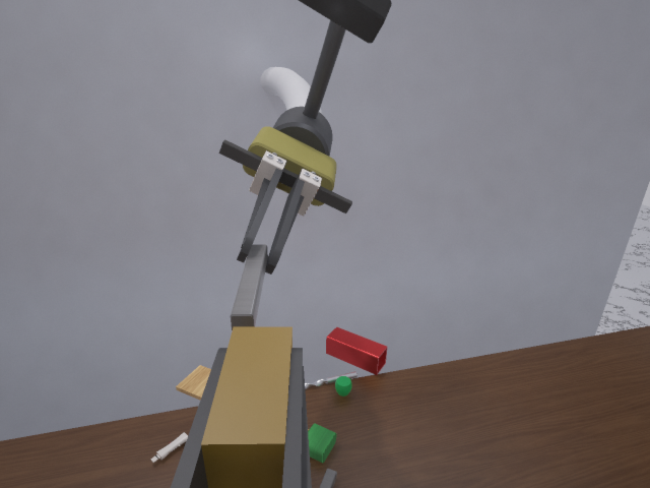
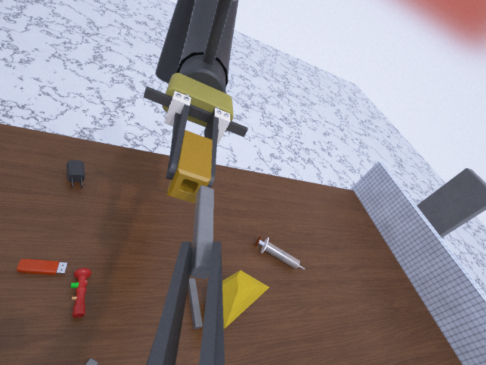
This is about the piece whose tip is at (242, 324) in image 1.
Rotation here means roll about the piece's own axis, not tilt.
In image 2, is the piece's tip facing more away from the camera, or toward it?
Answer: away
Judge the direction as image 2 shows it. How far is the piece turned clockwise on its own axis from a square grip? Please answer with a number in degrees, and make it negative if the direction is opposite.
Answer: 25
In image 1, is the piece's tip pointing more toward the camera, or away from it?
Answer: toward
